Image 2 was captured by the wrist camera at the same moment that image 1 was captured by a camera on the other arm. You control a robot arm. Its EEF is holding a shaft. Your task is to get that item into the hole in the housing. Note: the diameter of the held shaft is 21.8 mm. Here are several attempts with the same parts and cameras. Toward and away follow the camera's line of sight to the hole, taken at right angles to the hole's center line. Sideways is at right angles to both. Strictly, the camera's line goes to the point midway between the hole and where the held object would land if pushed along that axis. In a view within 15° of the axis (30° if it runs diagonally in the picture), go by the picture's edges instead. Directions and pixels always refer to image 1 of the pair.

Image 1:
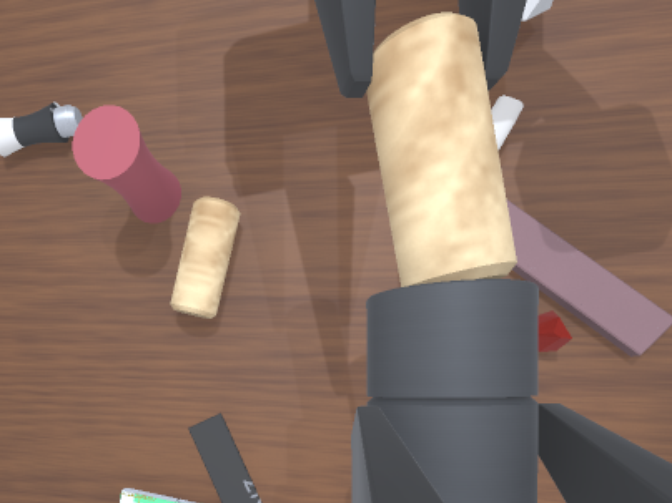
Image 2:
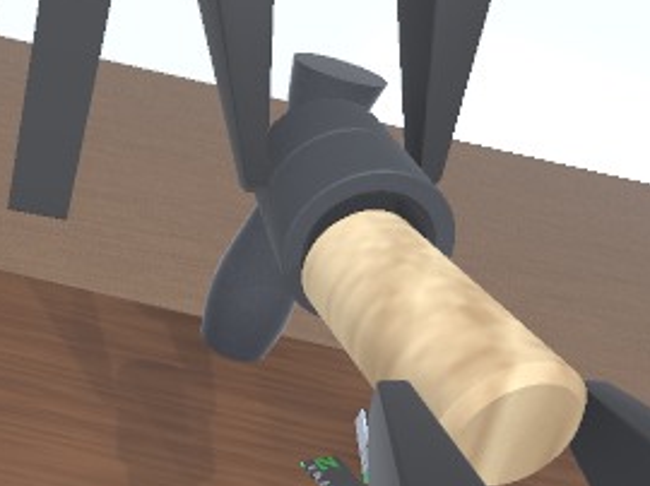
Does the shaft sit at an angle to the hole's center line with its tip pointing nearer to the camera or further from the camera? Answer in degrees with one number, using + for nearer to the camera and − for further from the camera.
-5

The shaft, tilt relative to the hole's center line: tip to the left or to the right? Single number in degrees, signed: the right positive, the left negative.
9

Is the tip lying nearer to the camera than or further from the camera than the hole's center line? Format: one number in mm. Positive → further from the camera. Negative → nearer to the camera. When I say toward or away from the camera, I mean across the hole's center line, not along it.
1.8

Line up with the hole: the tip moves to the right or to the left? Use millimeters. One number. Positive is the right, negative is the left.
-2.2

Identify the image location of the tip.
(458, 286)

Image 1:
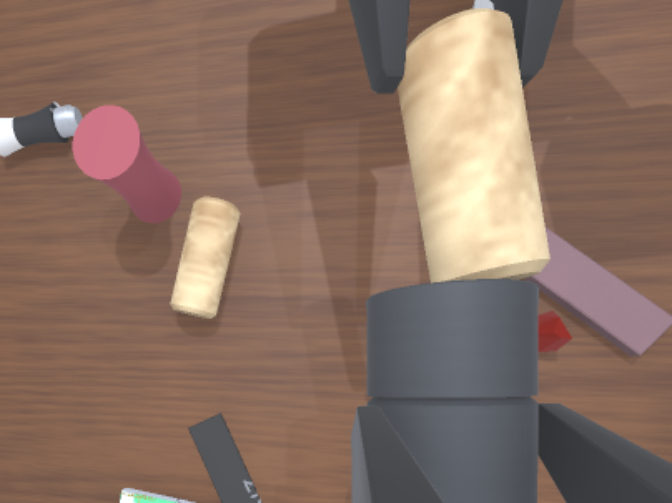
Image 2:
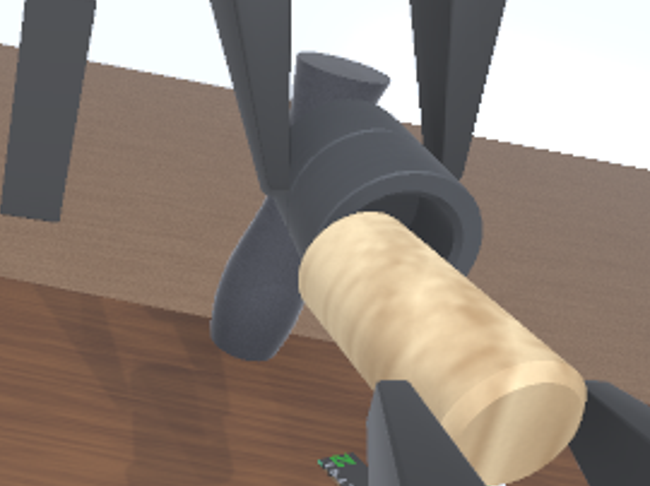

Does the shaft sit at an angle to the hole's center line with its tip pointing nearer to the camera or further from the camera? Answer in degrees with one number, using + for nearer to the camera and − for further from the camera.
-5

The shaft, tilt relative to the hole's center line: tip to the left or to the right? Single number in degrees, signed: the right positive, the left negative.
9

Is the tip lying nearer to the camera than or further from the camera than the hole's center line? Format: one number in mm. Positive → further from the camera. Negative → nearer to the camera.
4.6

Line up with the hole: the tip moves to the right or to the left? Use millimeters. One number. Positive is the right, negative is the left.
-7.9

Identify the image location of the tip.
(489, 283)

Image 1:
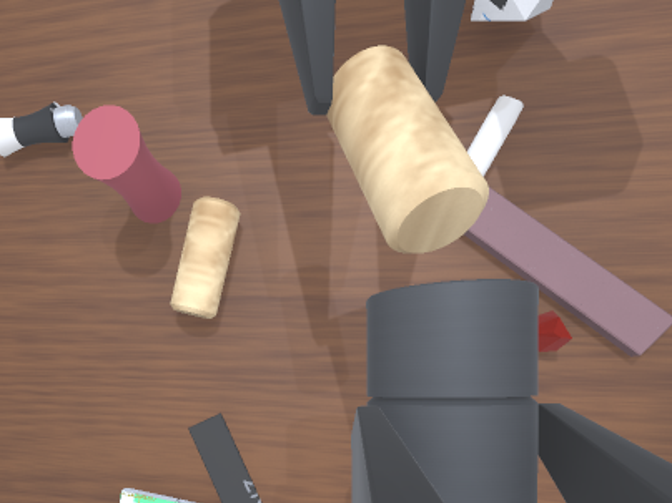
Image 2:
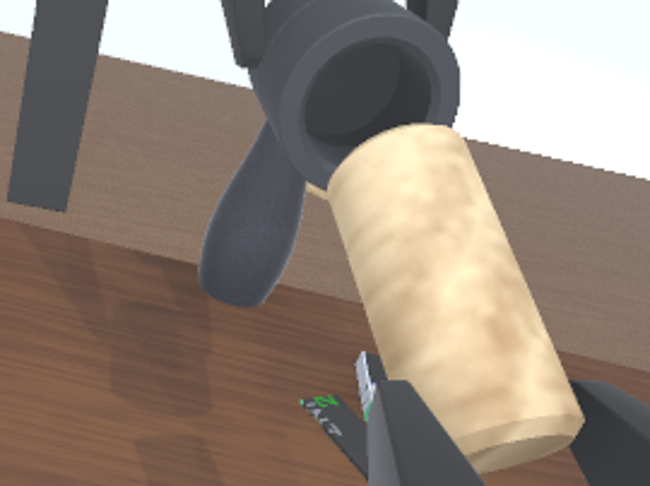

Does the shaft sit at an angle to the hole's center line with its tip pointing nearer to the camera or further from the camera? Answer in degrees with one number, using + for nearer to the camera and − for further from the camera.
24

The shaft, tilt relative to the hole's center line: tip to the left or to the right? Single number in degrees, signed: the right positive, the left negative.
21

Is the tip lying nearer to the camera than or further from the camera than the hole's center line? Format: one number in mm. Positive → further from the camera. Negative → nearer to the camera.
3.1

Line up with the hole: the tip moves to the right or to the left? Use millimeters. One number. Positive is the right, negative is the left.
1.5

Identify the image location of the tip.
(439, 222)

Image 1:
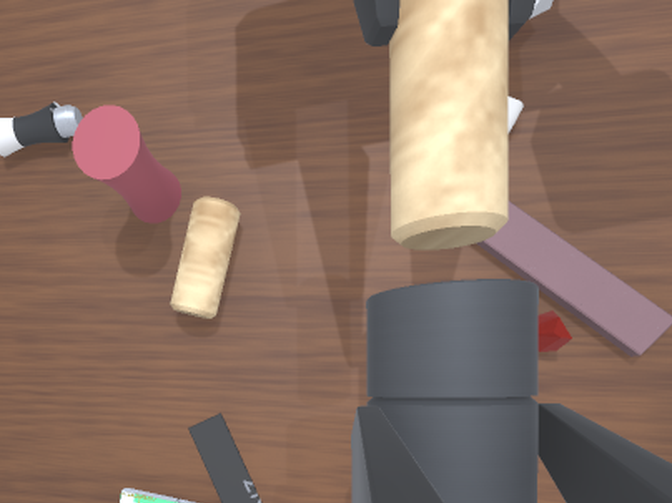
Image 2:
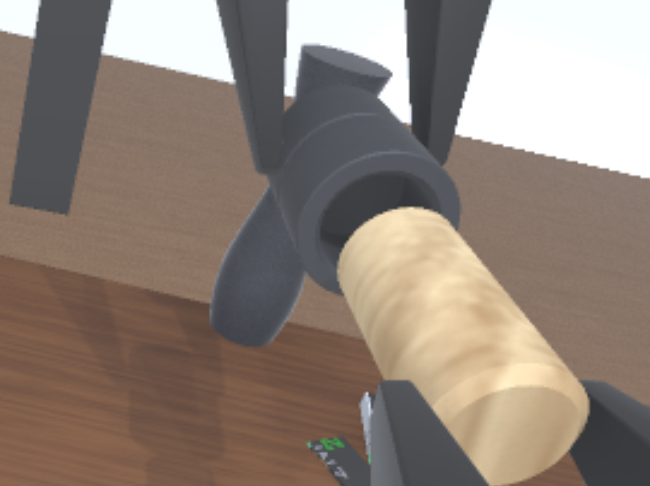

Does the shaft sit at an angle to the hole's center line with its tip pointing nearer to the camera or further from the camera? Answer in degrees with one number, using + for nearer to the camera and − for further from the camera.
0

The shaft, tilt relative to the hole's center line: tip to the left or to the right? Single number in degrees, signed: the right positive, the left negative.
0

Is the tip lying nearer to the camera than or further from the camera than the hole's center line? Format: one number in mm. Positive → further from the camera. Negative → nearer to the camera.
0.0

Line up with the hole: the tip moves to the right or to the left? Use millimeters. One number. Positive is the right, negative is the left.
0.0

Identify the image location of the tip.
(446, 238)

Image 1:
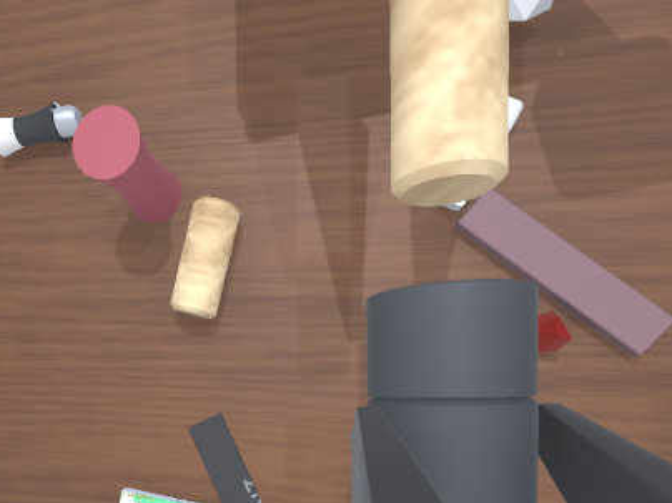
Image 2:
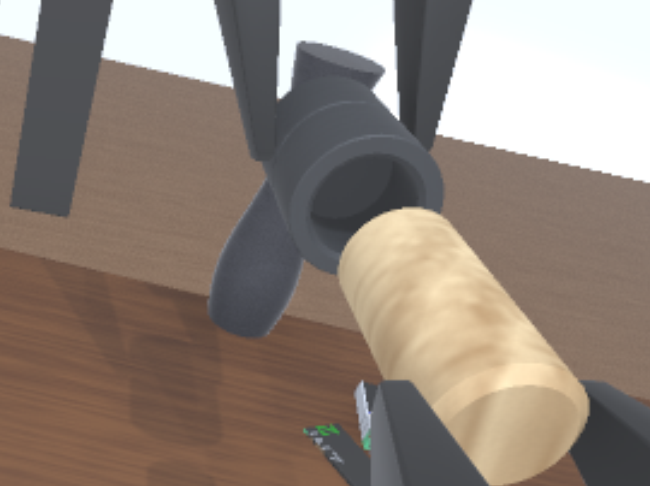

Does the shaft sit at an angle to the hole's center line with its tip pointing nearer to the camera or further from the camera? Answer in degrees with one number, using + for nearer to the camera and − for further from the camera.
0

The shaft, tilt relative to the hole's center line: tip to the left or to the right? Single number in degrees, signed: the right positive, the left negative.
0

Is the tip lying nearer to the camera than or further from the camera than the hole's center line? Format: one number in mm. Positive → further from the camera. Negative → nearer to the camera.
0.0

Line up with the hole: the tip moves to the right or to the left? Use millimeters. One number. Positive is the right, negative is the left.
0.0

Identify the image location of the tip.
(446, 191)

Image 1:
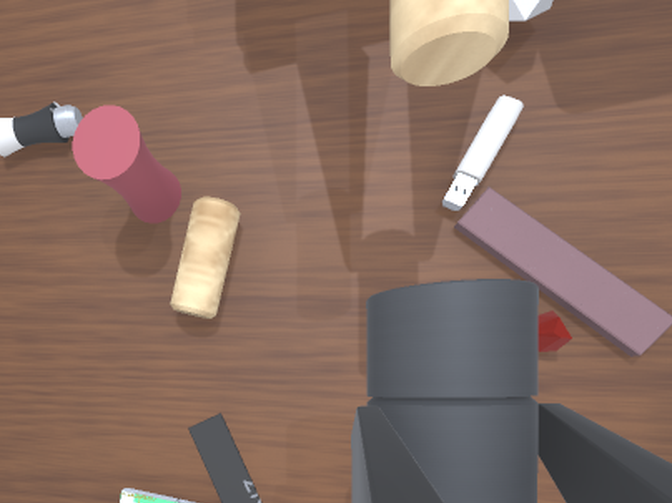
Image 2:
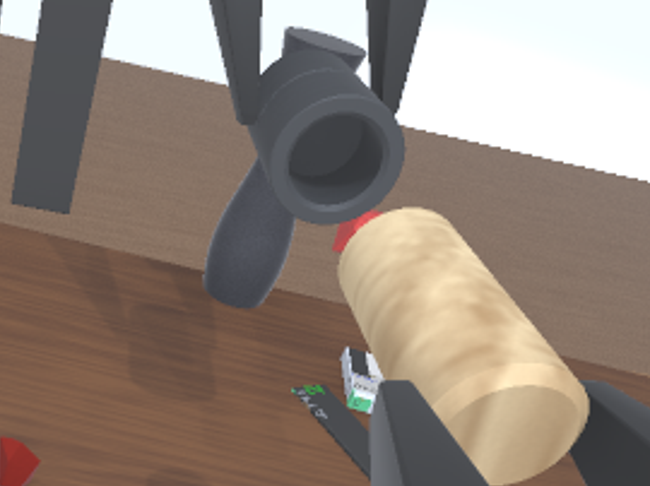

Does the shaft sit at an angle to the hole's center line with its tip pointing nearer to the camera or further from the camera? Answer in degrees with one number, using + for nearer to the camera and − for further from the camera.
0

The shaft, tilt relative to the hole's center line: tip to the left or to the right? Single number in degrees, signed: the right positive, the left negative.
0

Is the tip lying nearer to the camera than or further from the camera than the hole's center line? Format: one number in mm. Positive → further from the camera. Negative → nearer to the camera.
0.0

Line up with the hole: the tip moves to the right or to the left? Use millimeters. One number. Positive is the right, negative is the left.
0.0

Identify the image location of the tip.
(446, 61)
